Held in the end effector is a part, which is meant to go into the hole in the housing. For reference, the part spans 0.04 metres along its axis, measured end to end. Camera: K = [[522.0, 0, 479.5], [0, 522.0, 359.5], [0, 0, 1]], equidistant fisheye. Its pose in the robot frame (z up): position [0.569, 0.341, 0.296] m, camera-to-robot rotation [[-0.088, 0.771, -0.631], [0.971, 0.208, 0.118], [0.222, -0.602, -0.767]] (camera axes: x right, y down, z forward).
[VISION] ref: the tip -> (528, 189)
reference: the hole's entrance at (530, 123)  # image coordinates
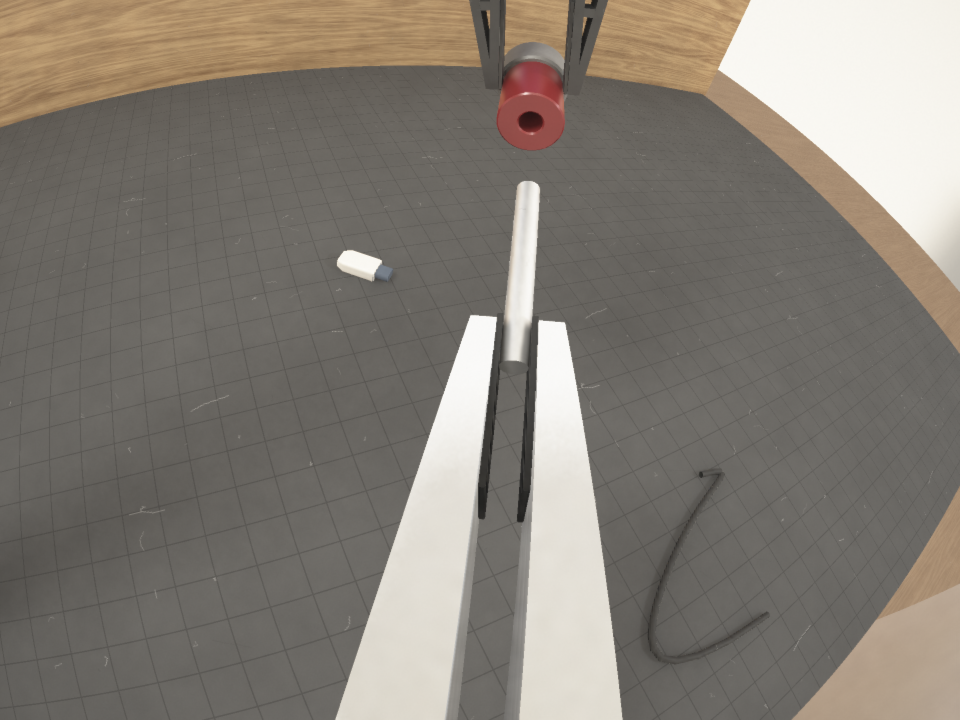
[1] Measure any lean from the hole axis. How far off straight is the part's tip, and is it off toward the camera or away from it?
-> 6°, toward the camera
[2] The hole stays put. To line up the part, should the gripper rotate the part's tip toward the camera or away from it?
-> Rotate the tip 6° away from the camera.
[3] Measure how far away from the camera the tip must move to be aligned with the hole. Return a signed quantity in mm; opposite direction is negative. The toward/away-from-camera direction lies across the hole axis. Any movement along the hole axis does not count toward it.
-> 1
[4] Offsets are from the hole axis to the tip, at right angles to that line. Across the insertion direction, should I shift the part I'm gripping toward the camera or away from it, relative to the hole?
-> I should shift it away from the camera.
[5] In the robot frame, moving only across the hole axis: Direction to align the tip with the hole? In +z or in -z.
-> -z
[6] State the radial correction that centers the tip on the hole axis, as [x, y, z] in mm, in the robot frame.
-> [-0.1, -0.2, -1.3]
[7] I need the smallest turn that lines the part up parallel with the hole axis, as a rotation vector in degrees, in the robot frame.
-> [0, -6, -1]
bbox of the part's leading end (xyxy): [516, 180, 539, 197]
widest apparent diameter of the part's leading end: 23 px
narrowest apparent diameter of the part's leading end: 17 px
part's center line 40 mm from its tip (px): (513, 367)
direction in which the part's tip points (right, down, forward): [0.11, -0.87, 0.48]
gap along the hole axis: 30 mm
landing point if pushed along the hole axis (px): (532, 118)
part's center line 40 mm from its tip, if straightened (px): (516, 351)
